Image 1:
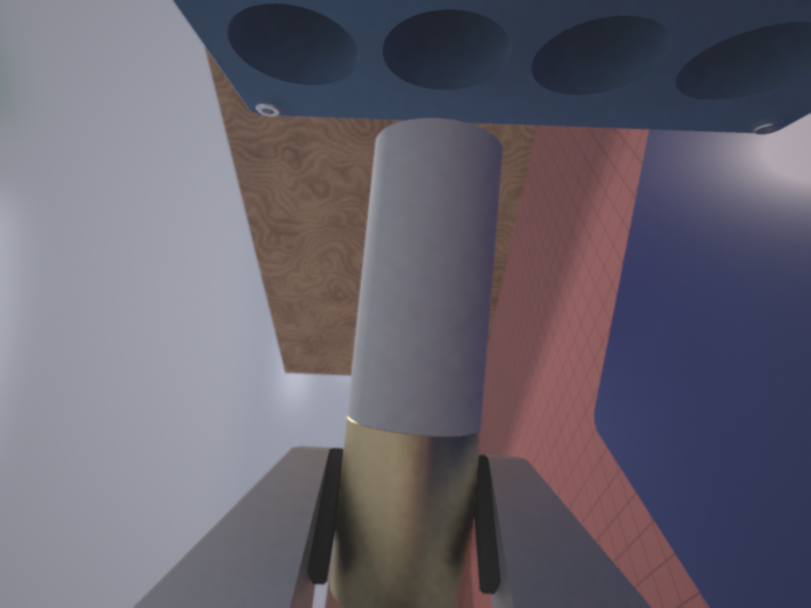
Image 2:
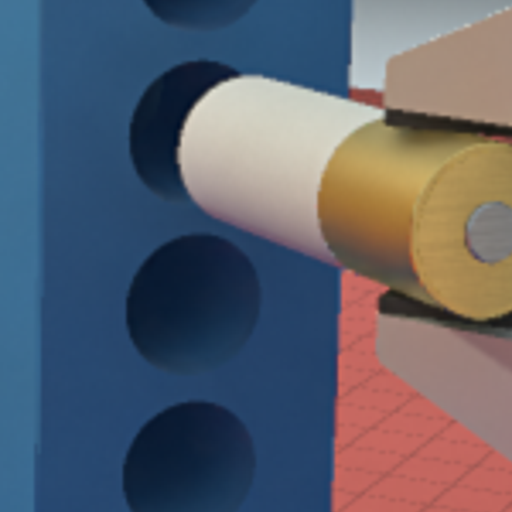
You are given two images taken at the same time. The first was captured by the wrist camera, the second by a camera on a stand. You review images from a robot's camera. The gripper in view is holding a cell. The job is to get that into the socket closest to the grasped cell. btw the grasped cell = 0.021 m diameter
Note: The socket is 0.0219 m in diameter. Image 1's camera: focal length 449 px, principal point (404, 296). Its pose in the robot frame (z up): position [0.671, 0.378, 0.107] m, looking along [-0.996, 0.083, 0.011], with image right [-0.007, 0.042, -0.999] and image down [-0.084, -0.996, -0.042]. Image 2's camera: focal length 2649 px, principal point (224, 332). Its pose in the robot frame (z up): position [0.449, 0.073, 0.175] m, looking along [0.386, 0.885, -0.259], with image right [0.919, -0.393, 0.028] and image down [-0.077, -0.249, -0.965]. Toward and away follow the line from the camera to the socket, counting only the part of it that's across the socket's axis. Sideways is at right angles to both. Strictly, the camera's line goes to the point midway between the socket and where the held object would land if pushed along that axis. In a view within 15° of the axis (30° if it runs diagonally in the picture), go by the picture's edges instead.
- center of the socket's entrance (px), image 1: (446, 55)
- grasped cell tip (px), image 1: (438, 147)
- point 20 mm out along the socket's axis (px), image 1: (441, 168)
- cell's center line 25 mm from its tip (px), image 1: (425, 295)
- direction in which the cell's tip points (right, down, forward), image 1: [0.09, -0.99, 0.09]
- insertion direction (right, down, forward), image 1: [0.04, -1.00, 0.08]
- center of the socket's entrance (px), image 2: (198, 134)
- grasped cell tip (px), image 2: (247, 150)
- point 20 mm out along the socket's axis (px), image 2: (253, 160)
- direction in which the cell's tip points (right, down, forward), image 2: [-0.40, -0.20, 0.90]
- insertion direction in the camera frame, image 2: [-0.39, -0.25, 0.89]
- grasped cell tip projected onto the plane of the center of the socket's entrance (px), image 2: (201, 129)
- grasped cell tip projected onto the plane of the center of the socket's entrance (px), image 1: (442, 53)
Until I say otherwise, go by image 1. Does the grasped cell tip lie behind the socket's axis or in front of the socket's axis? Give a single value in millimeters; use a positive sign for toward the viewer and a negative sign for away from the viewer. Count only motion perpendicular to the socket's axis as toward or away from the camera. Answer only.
0.6
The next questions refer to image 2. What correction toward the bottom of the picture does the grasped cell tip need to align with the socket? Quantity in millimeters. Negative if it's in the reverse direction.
0.9
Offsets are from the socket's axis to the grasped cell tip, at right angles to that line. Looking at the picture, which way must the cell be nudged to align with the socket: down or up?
Down
